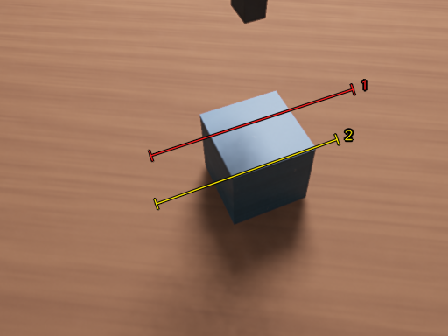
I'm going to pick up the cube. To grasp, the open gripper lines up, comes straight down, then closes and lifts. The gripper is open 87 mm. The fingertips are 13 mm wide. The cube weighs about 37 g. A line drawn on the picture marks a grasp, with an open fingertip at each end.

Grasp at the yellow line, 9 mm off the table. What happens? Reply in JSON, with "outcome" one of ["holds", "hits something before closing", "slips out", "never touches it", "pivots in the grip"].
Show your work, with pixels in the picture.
Open fingertips: [156, 203] and [337, 139]
Way in: clear.
The fingers overlap it by 25 mm from their tips.
Width at the pads: 33 mm
Once gripped, the pads press on it head-on.
Weight: about 37 g
Center of mass: [254, 157], 1 mm horizontally from the middle of where it's gripped
The pads can hold that.
Answer: {"outcome": "holds"}
